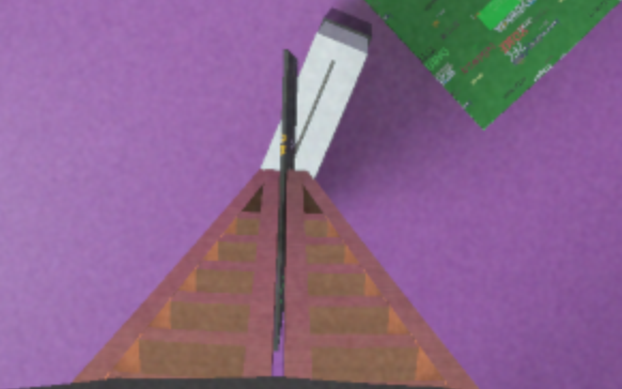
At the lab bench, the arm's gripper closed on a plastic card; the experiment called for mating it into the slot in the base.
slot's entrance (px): [300, 138]
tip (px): [294, 154]
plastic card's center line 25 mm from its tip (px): [291, 164]
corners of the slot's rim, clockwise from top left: [330, 62], [334, 64], [272, 210], [268, 209]
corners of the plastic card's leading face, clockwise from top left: [295, 65], [298, 65], [292, 242], [289, 242]
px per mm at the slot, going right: 3.1
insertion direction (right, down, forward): [0.13, -0.10, 0.99]
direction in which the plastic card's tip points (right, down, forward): [0.05, 0.06, 1.00]
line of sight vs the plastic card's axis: 6°
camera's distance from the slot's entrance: 24.1 cm
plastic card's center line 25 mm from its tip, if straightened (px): [283, 179]
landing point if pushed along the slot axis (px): [302, 134]
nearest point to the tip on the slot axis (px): [292, 158]

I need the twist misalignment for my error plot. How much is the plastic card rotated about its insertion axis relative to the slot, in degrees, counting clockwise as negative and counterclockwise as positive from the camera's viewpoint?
21°

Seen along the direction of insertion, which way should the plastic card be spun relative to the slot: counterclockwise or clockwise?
It should be spun clockwise.

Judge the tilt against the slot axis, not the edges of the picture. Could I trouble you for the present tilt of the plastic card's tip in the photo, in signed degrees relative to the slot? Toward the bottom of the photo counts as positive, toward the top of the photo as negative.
+9°

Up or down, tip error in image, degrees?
Down 9°

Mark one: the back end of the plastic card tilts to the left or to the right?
right

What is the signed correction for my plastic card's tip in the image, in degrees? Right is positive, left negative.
4°

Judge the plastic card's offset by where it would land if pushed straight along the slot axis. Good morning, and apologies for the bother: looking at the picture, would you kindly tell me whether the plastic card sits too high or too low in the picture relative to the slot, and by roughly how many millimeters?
Too high, by 1 mm

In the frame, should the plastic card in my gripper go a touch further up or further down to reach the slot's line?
down
